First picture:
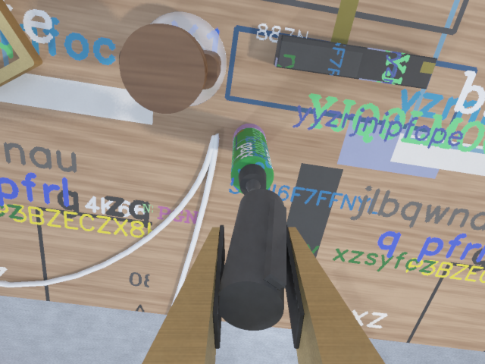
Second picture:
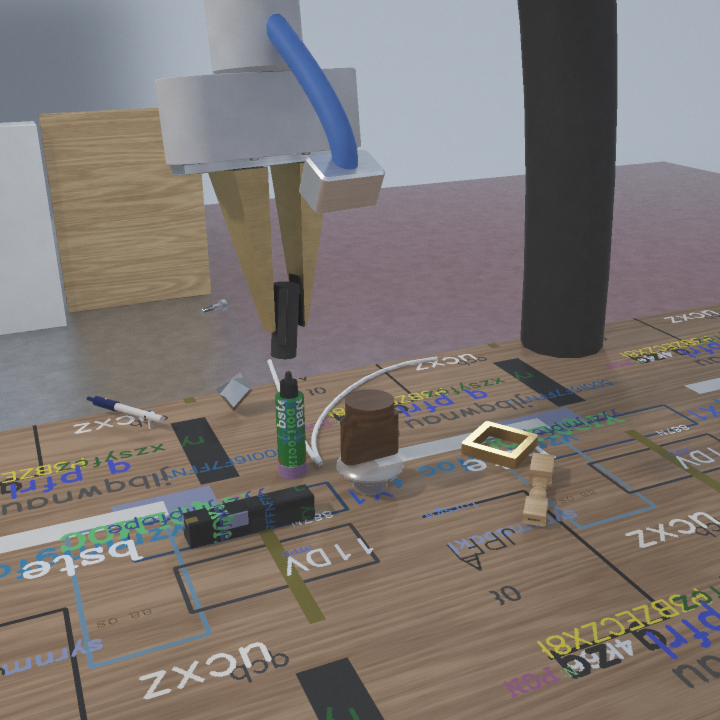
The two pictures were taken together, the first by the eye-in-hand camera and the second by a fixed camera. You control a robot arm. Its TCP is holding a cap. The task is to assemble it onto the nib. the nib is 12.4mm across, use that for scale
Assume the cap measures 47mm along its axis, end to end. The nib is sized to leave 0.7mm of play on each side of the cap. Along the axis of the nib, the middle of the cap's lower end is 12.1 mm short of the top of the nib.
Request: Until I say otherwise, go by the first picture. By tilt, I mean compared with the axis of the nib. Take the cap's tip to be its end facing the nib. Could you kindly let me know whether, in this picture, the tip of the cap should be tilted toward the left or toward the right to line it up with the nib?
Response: The tip should be tilted toward the left.
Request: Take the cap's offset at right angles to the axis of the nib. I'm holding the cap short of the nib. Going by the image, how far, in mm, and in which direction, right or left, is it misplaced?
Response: 2.5 mm, right
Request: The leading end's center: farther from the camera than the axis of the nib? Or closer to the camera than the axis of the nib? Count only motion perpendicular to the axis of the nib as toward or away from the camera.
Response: farther
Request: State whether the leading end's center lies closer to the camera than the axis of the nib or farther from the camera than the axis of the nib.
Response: farther
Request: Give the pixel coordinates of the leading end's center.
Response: (261, 208)
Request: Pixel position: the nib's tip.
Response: (253, 192)
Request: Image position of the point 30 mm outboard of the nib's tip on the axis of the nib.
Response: (257, 233)
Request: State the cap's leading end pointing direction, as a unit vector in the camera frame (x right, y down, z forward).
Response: [0.12, -0.47, 0.87]
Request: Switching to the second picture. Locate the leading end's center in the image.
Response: (283, 355)
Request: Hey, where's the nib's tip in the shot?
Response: (288, 372)
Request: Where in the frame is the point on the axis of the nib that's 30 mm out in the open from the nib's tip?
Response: (286, 329)
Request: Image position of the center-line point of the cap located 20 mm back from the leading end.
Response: (284, 325)
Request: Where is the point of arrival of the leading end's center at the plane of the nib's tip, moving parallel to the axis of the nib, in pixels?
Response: (284, 372)
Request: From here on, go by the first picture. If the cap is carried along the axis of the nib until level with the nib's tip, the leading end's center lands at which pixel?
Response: (260, 194)
